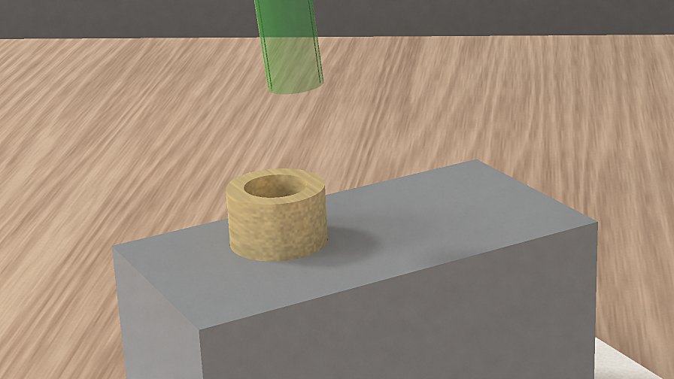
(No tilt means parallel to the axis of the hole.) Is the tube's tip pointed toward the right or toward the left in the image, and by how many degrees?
Toward the right, 5°
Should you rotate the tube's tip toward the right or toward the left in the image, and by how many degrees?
Toward the left, 5°
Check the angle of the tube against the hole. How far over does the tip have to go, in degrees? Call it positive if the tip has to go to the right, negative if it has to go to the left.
-5°
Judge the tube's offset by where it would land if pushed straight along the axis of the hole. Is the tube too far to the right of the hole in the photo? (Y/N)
Y
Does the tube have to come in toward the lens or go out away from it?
out
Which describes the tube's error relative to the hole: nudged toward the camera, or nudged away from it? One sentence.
It's nudged toward the camera.
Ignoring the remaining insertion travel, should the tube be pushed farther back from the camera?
Yes.
